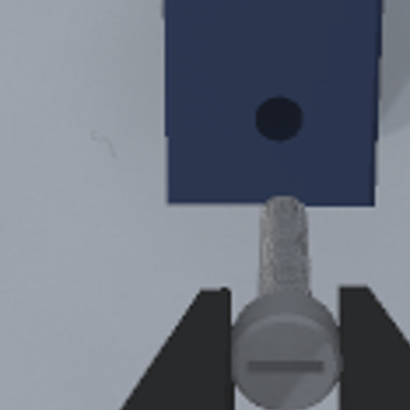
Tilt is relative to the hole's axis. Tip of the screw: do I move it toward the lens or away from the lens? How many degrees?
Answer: Toward the lens, 2°

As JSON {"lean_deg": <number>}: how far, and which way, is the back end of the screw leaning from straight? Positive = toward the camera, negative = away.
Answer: {"lean_deg": 2}

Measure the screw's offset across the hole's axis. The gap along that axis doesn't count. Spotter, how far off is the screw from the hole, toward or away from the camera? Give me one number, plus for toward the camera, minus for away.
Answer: -1 mm

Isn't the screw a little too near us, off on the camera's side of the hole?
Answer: No

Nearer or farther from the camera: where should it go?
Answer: nearer
